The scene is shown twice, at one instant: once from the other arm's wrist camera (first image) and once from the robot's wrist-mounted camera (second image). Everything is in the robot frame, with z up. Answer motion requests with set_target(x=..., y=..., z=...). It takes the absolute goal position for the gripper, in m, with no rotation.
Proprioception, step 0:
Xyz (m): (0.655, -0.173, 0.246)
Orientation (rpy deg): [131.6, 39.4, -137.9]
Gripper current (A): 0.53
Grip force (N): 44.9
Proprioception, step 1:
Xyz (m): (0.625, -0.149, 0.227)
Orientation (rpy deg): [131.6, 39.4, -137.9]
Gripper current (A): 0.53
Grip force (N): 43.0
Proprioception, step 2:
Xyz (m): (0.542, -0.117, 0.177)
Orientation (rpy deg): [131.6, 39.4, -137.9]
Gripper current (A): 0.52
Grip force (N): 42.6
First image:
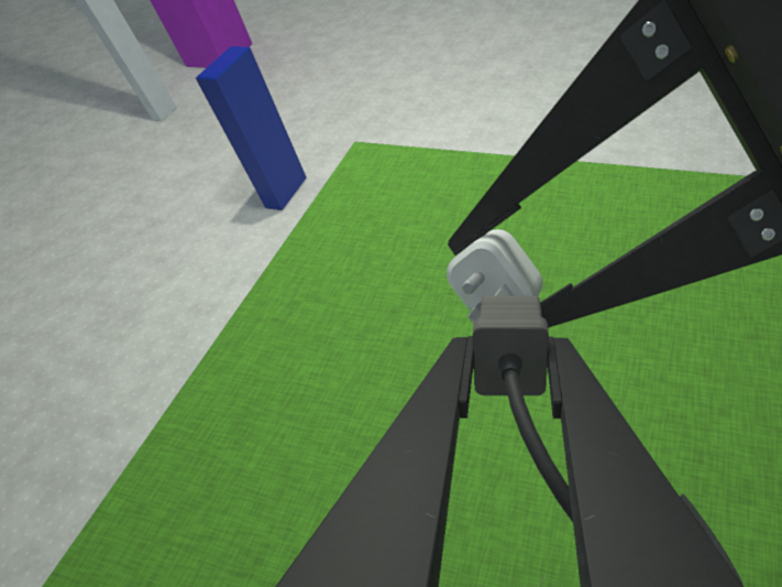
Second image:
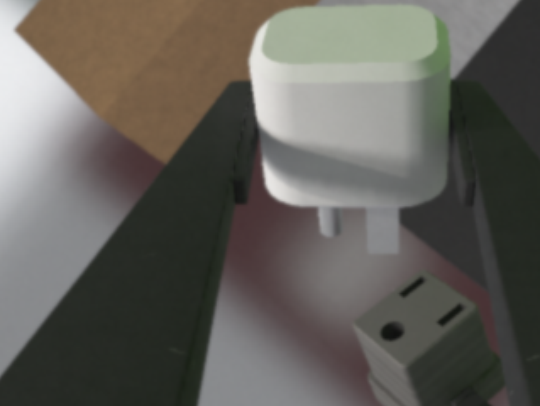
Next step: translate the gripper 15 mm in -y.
set_target(x=0.542, y=-0.132, z=0.177)
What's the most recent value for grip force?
42.6 N
